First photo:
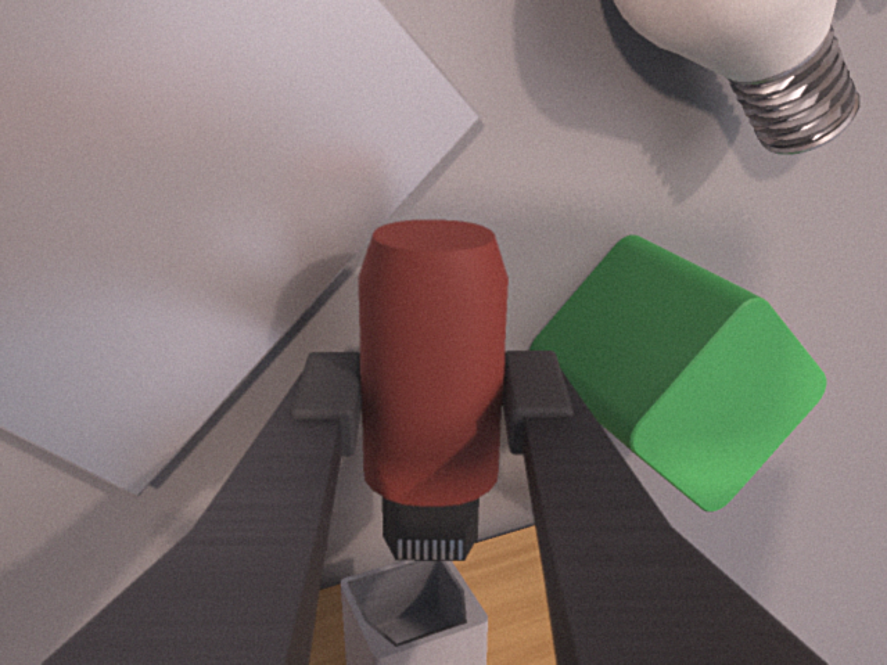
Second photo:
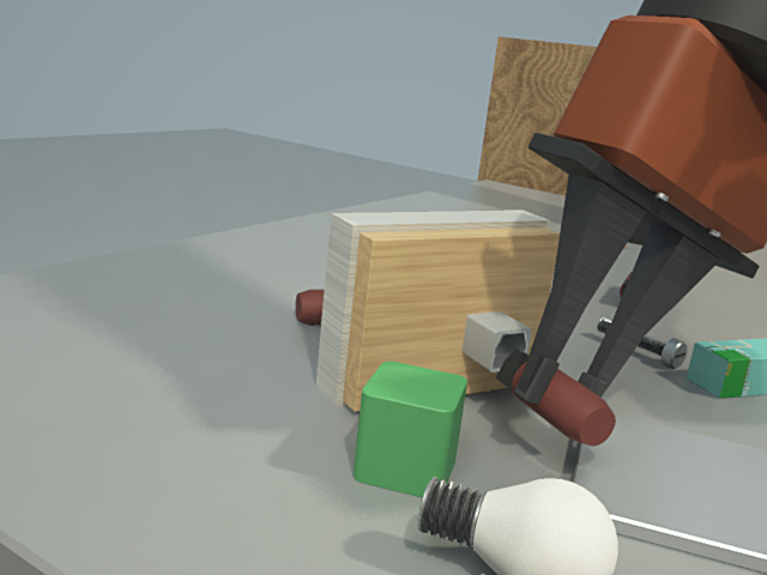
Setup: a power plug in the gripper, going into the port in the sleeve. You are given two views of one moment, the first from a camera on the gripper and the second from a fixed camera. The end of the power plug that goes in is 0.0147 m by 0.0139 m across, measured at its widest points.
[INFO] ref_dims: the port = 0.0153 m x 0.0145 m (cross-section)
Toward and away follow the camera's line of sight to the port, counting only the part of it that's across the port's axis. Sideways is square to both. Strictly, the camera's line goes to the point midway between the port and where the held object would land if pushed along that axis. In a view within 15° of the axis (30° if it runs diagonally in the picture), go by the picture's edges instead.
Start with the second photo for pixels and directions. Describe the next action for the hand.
Tilt the power plug's tail end 2.7° up in the image, pivoting on its tip. Roll it 23.2° counterclockwise, as seen from its tail end. Shift the power plug 4.9 mm up in the image and 2.3 mm away from the camera. Then push it straight in.
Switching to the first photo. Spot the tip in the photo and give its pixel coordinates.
(430, 532)
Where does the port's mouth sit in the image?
(412, 599)
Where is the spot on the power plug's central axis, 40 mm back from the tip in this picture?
(433, 291)
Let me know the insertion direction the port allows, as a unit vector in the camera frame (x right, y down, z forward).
[0.00, 0.90, 0.44]
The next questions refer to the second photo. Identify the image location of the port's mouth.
(511, 350)
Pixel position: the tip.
(515, 367)
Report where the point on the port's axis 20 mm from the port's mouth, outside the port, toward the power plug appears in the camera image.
(543, 369)
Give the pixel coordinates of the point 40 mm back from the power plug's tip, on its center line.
(582, 416)
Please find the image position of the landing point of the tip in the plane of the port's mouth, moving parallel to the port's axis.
(501, 358)
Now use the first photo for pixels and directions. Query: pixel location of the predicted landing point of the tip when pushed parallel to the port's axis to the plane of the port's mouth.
(430, 578)
